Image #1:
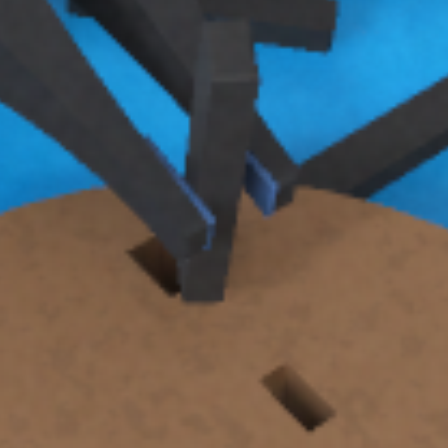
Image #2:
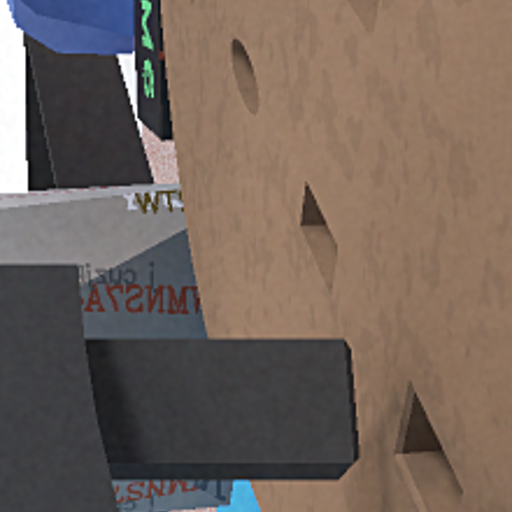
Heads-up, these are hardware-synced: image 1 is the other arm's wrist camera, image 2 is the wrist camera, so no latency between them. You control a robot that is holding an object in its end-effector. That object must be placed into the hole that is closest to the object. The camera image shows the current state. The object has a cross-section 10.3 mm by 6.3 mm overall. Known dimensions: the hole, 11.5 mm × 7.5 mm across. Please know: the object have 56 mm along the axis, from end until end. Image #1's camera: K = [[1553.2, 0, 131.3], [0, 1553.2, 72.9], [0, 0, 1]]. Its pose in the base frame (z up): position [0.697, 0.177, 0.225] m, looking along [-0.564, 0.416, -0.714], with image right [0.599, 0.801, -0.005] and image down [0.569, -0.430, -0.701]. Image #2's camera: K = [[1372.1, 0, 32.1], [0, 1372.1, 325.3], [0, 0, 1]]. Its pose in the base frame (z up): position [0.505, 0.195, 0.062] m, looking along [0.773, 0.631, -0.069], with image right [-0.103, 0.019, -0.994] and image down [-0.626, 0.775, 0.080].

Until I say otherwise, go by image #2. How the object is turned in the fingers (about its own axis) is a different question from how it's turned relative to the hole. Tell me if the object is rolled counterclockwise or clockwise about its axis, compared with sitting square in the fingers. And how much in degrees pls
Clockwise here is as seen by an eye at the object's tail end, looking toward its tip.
28° clockwise
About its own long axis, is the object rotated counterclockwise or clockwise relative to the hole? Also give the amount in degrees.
31° clockwise
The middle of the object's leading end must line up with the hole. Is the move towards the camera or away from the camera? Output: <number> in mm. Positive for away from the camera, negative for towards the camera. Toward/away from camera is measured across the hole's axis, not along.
-5.5
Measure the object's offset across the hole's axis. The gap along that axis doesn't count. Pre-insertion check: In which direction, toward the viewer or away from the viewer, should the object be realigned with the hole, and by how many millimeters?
Toward the viewer, 5.5 mm
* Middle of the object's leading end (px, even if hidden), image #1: (198,276)
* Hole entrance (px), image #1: (167,261)
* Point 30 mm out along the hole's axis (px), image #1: (169,136)
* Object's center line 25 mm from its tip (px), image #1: (211,185)
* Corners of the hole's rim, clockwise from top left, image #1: (127,249), (163,228), (207,273), (170,296)
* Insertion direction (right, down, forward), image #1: [0.01, 0.70, 0.71]
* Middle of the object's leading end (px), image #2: (348,410)
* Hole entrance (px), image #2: (426,471)
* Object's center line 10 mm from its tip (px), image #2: (227,410)
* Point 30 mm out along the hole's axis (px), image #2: (43,505)
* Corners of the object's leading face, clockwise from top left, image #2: (351,348), (359,456), (346,471), (338,367)
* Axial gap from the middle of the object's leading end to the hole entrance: 3.9 mm
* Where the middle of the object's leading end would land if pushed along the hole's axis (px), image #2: (395,406)
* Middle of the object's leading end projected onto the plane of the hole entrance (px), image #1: (197,292)
